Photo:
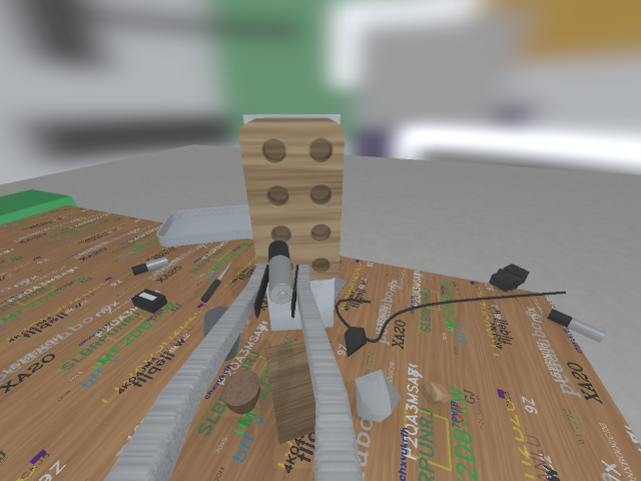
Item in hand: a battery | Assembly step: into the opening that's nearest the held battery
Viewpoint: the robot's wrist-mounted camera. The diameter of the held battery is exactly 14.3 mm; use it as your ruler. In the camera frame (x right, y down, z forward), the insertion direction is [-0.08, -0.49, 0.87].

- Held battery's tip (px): (278, 248)
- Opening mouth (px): (281, 235)
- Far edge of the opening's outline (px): (280, 243)
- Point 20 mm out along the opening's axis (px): (279, 247)
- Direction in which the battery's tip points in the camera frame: [-0.18, -0.48, 0.86]
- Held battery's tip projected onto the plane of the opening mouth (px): (280, 231)
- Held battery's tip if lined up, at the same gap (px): (279, 252)
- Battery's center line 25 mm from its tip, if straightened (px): (276, 269)

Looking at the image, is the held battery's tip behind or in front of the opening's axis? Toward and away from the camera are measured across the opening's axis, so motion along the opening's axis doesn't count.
In front

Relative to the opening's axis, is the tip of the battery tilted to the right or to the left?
Left

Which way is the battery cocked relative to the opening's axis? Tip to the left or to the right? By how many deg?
6° left
